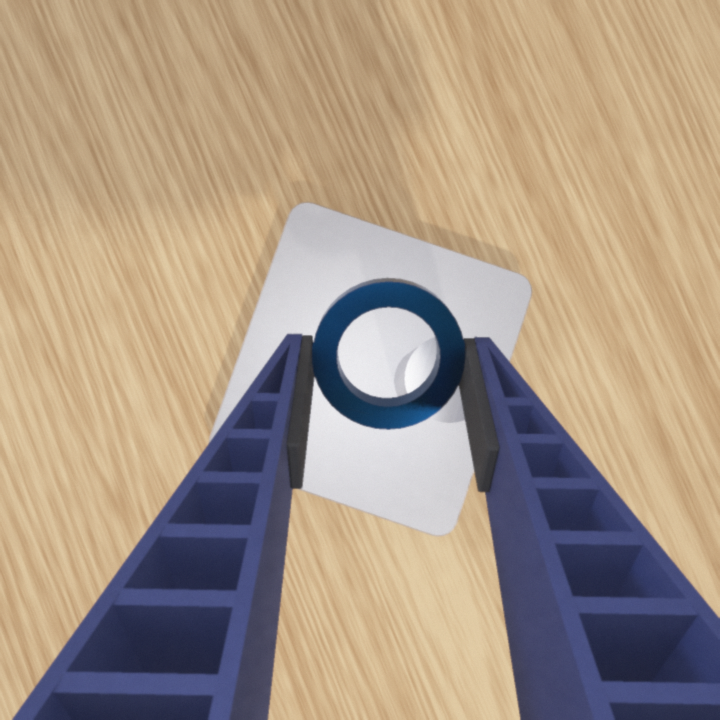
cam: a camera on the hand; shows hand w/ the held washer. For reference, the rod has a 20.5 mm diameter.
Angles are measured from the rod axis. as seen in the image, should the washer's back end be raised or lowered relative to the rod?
it should be raised.

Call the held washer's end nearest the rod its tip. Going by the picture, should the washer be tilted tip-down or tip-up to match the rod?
tip-down

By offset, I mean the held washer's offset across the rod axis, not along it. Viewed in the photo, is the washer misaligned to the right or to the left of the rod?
Left

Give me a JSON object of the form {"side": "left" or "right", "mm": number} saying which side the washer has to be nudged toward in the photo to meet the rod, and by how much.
{"side": "right", "mm": 15}

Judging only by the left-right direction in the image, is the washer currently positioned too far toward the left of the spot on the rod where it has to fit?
Yes

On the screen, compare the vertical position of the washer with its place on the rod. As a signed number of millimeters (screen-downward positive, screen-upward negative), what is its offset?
-6 mm

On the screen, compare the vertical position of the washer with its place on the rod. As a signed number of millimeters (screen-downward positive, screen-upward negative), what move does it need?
+6 mm

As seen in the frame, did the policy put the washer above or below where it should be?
Above
